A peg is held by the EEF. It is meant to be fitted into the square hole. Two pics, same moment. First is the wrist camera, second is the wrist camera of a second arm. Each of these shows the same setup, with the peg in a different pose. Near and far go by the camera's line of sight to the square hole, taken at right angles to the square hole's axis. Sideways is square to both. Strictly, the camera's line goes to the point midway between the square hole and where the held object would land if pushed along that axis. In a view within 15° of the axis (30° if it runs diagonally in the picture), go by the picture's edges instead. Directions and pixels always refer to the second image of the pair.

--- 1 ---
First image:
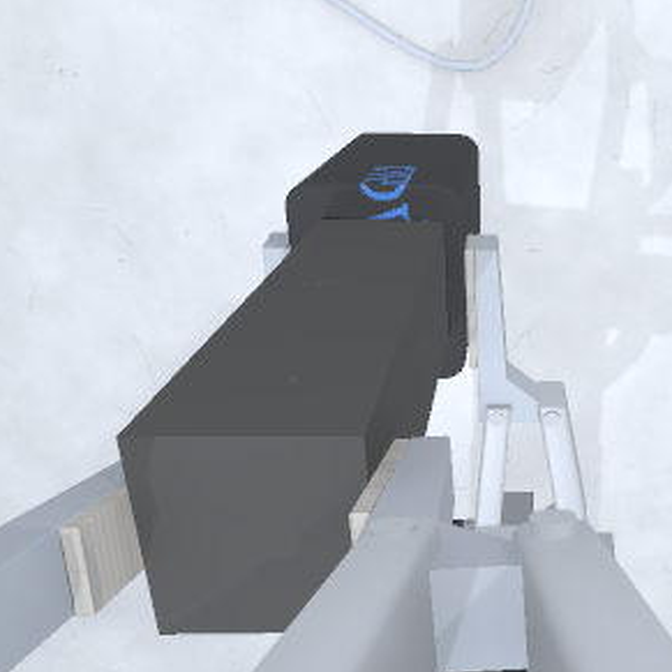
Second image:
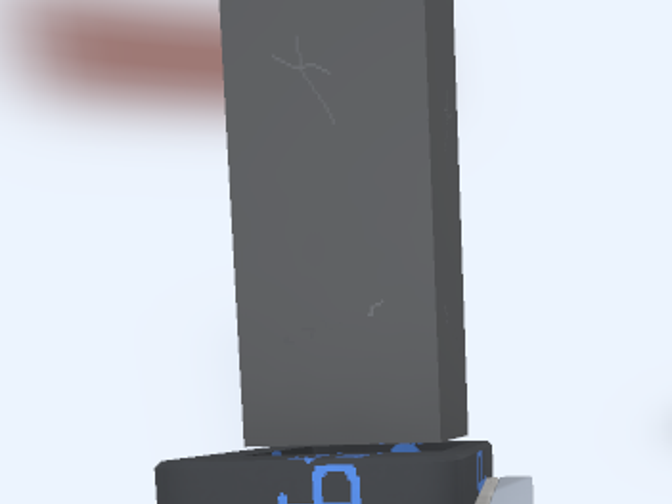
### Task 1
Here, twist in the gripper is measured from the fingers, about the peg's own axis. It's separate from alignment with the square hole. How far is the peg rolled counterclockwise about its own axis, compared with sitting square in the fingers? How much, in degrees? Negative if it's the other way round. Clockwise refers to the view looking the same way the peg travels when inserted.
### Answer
-3
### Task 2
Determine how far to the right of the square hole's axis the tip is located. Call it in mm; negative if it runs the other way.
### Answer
0
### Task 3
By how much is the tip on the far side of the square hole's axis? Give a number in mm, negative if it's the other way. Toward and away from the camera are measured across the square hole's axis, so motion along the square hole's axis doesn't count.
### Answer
0

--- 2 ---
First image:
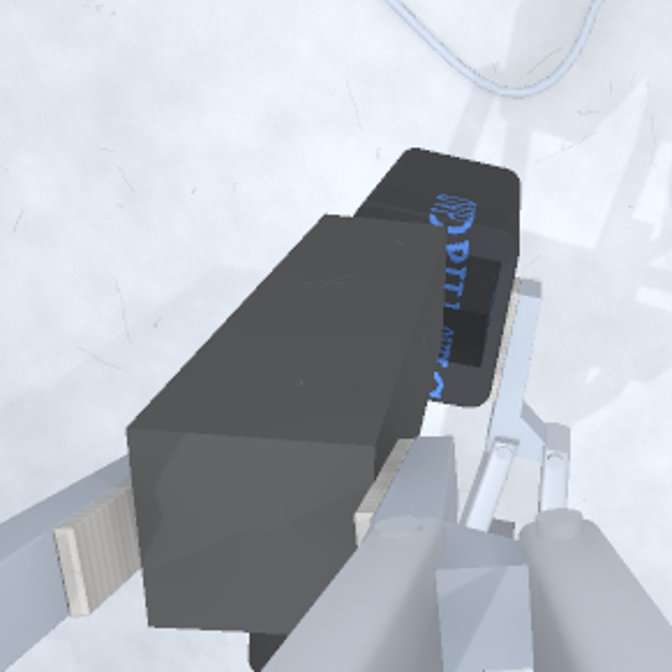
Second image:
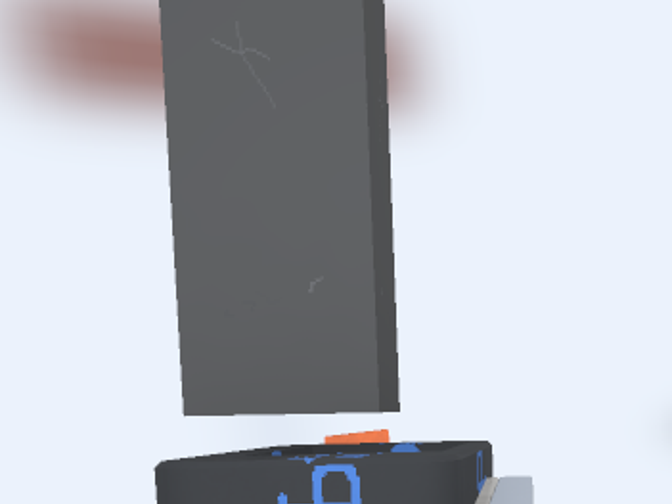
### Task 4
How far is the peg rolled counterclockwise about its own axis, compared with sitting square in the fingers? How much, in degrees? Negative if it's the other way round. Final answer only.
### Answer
-8
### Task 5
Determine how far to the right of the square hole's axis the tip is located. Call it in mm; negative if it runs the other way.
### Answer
-10
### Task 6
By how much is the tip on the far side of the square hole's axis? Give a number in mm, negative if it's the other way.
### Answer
9

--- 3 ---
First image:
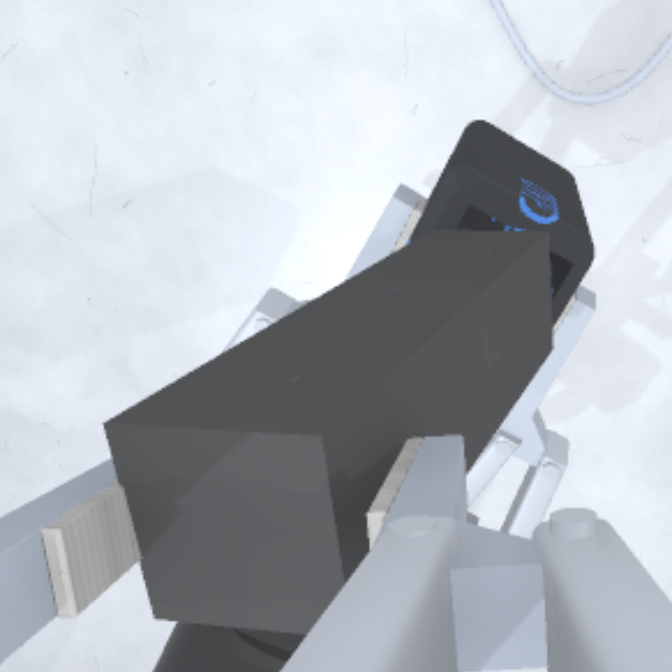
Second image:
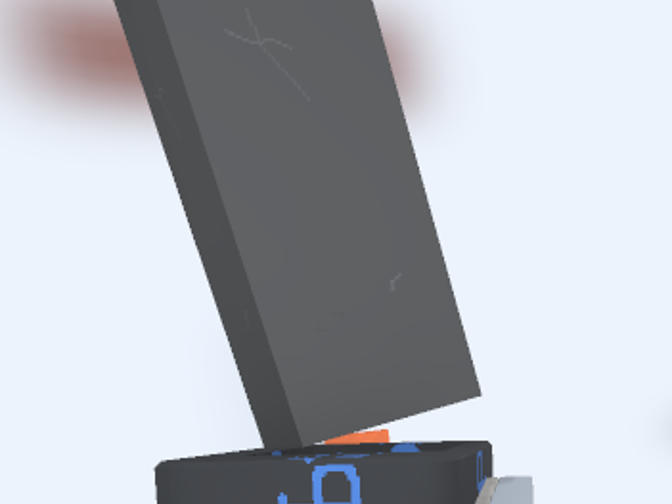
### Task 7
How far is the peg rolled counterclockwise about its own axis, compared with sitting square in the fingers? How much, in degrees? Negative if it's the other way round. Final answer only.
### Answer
0
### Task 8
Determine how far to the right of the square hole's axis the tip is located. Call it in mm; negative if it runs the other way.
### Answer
0
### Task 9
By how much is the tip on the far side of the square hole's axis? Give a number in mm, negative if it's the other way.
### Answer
0

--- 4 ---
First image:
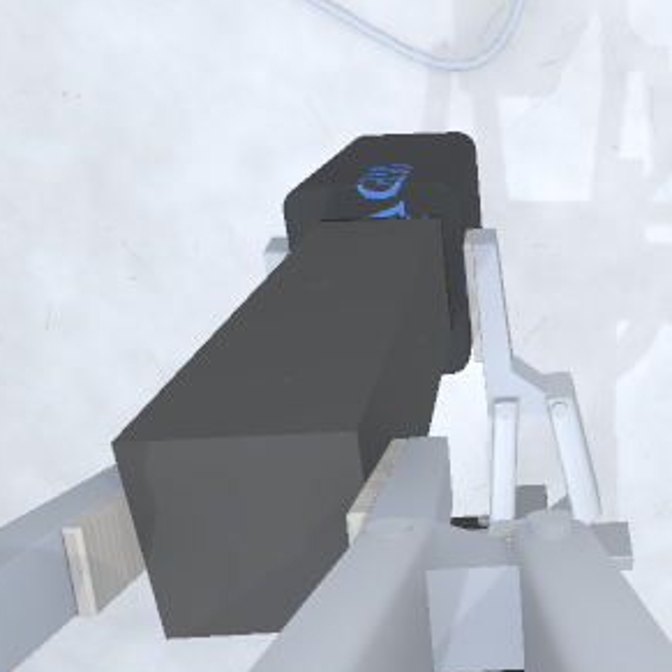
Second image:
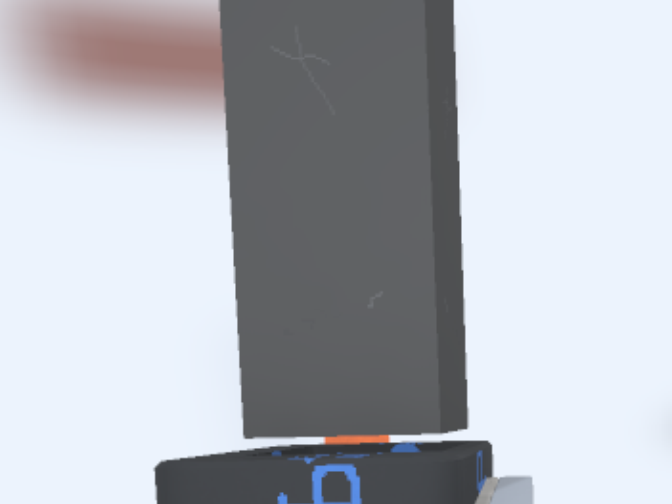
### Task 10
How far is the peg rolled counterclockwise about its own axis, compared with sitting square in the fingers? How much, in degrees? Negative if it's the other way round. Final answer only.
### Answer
0
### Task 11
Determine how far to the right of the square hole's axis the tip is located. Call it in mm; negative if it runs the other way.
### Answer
0
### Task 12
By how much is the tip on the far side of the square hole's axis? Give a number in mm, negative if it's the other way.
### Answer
0

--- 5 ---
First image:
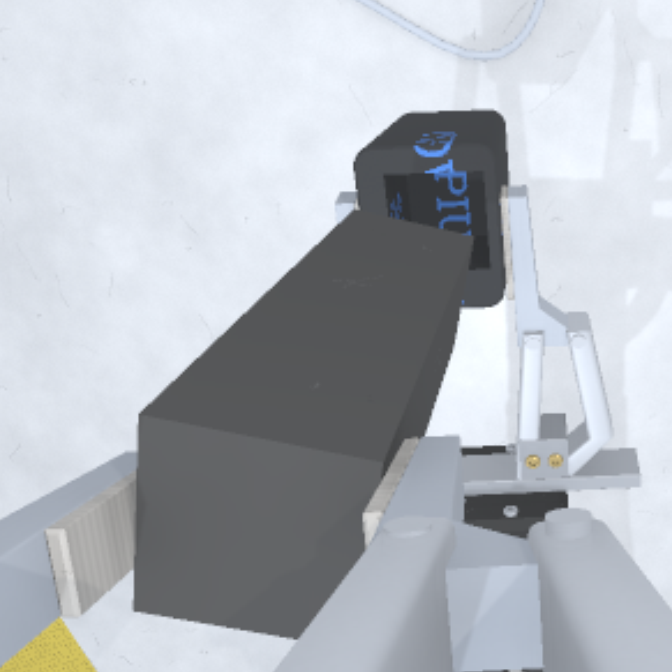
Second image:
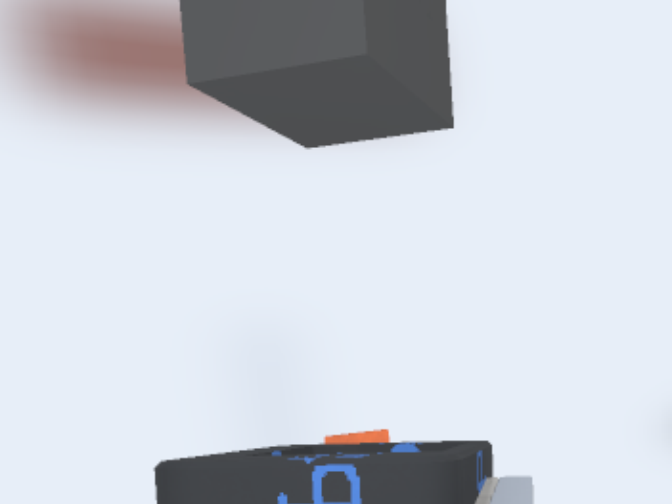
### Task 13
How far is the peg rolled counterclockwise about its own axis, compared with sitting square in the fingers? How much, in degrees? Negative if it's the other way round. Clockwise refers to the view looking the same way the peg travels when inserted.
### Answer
-15
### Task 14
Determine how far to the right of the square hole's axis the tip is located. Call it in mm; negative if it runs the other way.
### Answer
-3
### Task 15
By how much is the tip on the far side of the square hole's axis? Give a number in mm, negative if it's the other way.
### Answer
-1

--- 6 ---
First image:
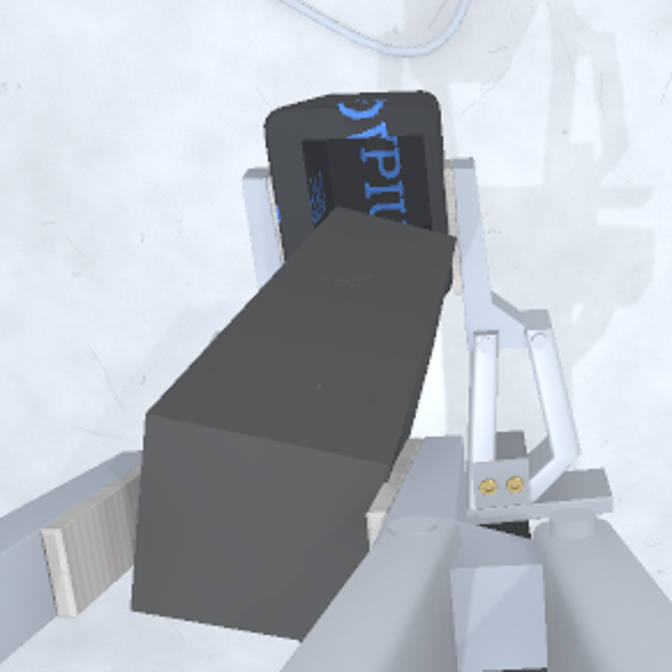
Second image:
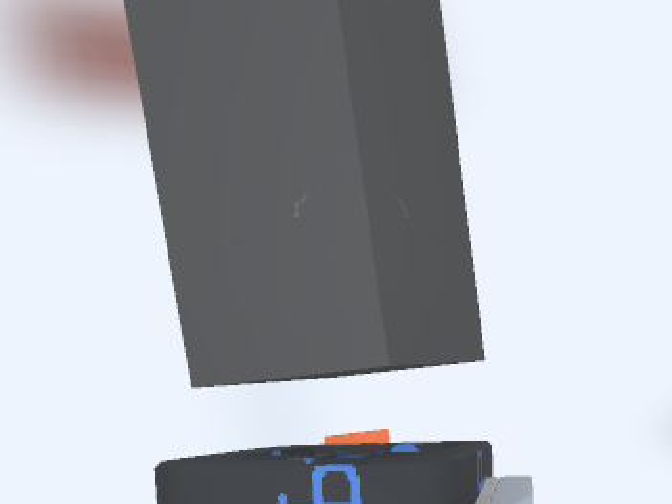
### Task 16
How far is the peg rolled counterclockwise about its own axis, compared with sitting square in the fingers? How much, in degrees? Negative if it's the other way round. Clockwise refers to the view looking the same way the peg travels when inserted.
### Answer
-17
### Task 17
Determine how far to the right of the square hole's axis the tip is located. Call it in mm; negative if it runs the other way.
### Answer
-2
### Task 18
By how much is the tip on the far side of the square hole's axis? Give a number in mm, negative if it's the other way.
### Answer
-18
